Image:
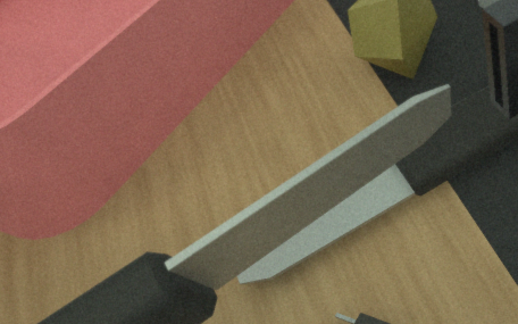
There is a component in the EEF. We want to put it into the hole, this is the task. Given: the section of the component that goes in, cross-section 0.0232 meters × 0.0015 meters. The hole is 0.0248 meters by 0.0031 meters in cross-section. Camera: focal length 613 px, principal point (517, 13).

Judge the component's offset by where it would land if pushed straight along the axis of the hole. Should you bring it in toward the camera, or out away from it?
In toward the camera
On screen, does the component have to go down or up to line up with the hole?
Up
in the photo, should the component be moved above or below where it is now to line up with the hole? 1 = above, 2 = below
1
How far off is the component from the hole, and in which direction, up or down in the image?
1.2 mm down
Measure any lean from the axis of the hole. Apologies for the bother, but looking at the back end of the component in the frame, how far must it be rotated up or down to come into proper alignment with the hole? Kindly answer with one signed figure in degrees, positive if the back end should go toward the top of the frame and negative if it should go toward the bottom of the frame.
+4°
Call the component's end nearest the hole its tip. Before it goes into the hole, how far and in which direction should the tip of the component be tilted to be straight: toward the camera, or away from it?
5° away from the camera
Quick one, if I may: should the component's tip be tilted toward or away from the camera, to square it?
Away
